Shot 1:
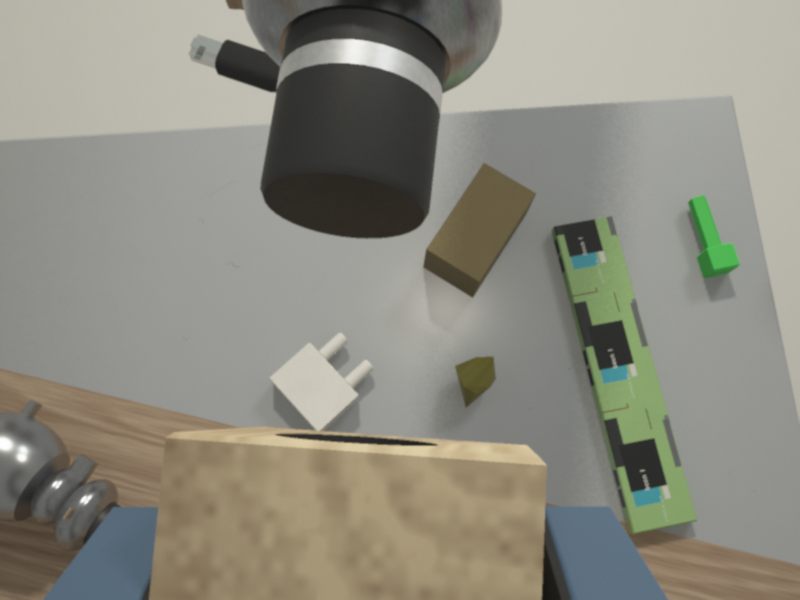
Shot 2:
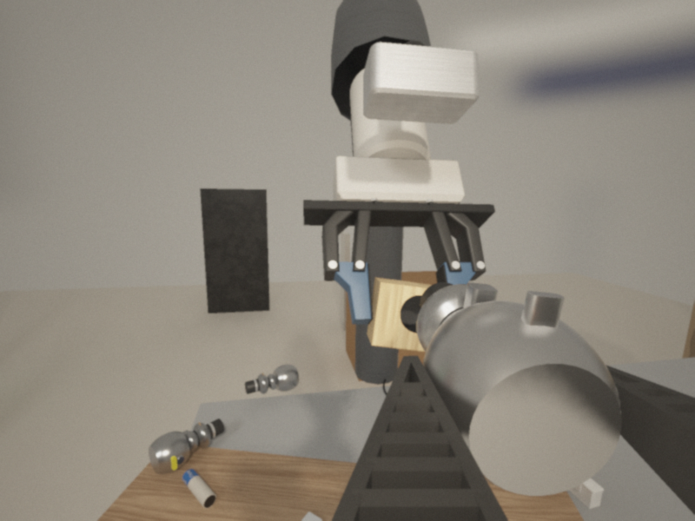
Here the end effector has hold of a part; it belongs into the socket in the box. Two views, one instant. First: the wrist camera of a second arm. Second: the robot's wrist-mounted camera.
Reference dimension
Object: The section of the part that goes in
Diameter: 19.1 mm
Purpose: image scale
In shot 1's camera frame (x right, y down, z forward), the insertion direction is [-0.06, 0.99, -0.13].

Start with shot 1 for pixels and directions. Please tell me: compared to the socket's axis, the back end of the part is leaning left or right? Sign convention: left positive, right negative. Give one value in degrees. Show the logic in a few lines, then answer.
Leading end at (344, 208)
20 mm back along its center line: (366, 54)
If it were straight, that would be at (356, 40)
The difference has a component of 9.8 px right
At about 8.54 px/mm, that's 9.8 / 8.54 = 1.1 mm
Its back end leans asin(1.1 / 20) = 3° that way, so its leading end points left
=> -3
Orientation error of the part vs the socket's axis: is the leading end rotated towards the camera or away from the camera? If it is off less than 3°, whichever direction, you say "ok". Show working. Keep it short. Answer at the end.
Leading end at (344, 208)
20 mm back along its center line: (366, 54)
If it were straight, that would be at (356, 40)
The difference has a component of 11.1 px away from the camera
At about 3.78 px/mm, that's 11.1 / 3.78 = 2.9 mm
Its back end leans asin(2.9 / 20) = 8° that way, so its leading end points towards the camera
=> Towards
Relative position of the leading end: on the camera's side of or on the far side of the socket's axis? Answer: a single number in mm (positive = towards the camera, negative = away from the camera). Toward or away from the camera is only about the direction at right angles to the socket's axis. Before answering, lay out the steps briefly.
Shot 1: leading end at (344, 208), socket at (357, 439)
Shot 2: leading end at (441, 302), socket at (419, 314)
Let g be the gap along the axis, d the offset away from shot 1's camera, and s the offset to the right in shot 1
s ≈ -3.5 mm
In shot 1 it looks 25.3 mm out along the axis: 1.0 g + 0.04 d = 25.3
In shot 2 it looks -10.1 mm across the axis (down is positive): 0.73 d + 0.68 s = -10.1
Solving: g = 25.7 mm, d = -10.6 mm
=> 10.6
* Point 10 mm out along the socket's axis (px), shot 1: (363, 357)
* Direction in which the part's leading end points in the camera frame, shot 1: [-0.11, 0.95, -0.28]
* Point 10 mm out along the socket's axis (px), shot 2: (424, 318)
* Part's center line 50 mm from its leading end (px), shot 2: (485, 358)
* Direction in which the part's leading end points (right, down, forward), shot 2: [0.00, -0.21, 0.98]
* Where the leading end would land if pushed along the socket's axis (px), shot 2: (425, 293)
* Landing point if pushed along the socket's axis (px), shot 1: (326, 442)
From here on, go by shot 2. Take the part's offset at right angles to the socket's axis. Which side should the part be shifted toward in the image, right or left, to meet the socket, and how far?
Left, 3.0 mm
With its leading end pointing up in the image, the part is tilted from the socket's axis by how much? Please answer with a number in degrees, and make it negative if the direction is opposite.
9
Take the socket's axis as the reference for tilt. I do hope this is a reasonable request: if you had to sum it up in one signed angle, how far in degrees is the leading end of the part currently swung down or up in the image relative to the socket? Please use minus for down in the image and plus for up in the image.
+9°
